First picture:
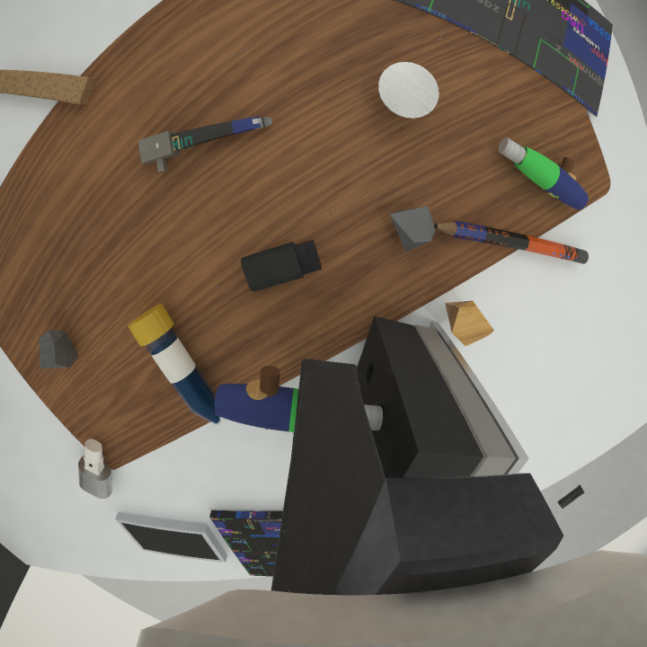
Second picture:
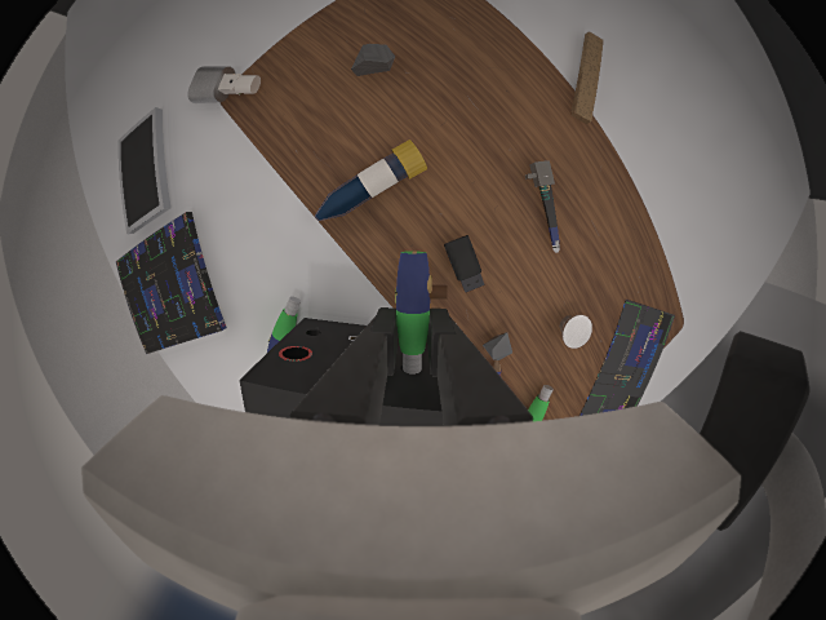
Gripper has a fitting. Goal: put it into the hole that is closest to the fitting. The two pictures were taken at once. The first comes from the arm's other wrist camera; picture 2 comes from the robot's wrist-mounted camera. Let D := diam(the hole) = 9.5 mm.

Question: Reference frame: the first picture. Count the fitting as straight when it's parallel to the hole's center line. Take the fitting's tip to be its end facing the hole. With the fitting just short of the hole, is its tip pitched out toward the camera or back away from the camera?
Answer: Out toward the camera

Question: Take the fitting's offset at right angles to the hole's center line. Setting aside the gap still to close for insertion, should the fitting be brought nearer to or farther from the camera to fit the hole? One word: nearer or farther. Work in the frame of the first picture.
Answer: farther

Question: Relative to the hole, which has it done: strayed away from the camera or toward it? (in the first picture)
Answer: toward

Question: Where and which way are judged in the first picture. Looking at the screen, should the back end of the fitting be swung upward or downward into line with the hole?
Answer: upward

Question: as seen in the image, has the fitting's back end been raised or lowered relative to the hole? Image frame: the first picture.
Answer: it's been lowered.
